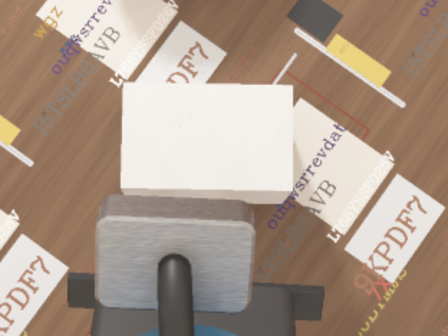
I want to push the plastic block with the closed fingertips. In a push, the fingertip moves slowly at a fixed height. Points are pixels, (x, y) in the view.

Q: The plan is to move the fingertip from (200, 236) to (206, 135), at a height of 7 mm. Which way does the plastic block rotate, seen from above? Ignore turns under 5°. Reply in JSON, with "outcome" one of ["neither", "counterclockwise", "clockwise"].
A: {"outcome": "neither"}
